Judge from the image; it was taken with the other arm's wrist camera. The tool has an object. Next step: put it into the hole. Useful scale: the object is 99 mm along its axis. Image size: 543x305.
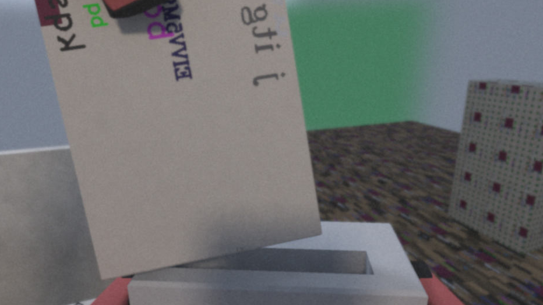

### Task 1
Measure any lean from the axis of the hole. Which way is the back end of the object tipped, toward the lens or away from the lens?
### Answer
Away from the lens

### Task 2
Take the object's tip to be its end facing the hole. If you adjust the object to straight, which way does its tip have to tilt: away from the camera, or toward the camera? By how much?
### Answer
Away from the camera, 12 degrees

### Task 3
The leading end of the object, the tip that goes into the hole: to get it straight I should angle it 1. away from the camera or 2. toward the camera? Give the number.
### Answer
1

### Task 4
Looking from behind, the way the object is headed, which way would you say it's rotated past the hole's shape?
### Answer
Counterclockwise.

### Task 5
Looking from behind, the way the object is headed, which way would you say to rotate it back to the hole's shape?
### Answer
Clockwise.

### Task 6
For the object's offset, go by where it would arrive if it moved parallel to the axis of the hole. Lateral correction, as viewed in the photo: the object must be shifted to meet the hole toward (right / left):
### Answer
Right

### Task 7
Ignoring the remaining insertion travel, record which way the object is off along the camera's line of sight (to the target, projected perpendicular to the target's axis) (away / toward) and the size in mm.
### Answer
Toward, 2.5 mm

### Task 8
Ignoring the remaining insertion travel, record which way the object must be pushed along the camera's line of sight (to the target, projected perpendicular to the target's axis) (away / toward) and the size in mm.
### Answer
Away, 2.5 mm

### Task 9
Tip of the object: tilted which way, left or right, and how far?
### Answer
9° to the right

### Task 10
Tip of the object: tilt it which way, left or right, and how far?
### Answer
9° to the left
